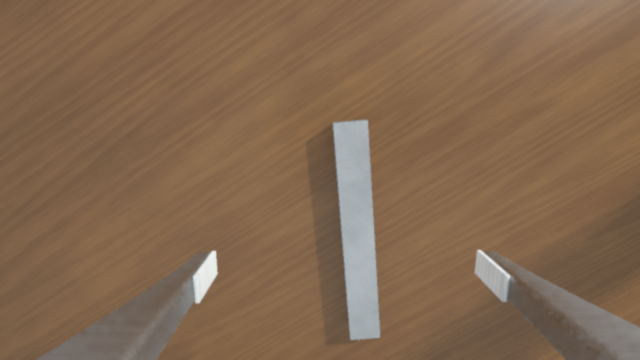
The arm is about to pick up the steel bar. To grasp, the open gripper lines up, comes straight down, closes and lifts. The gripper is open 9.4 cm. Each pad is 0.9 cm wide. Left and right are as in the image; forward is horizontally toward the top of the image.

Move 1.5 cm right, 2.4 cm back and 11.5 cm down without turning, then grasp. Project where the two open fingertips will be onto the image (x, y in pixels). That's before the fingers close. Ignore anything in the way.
(289, 219) and (417, 218)

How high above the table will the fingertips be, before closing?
0.8 cm

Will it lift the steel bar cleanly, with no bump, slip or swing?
Yes.

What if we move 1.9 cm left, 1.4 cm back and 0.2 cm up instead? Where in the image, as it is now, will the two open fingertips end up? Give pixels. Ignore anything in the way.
(166, 301) and (423, 300)

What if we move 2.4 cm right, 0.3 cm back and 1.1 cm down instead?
(287, 255) and (522, 254)

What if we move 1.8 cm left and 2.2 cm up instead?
(134, 296) and (451, 295)

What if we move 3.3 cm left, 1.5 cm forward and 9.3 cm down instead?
(209, 173) and (357, 172)
